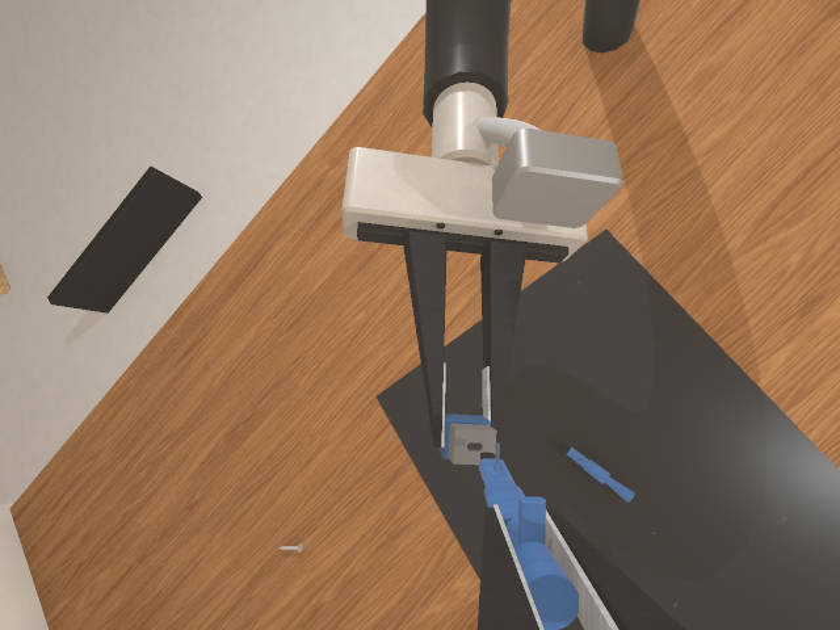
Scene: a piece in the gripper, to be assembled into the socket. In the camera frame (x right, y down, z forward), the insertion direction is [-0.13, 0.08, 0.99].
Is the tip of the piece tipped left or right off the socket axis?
Right
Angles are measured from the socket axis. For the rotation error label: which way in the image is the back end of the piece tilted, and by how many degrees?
Left, 8°
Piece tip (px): (487, 455)
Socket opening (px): (475, 447)
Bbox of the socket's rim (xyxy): [467, 442, 482, 451]
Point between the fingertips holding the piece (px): (518, 521)
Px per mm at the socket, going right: 2.2
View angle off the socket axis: 21°
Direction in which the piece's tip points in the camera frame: [0.02, -0.01, 1.00]
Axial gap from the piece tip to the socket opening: 11.8 mm
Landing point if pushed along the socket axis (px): (479, 448)
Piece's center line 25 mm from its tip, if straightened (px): (509, 476)
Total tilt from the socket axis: 10°
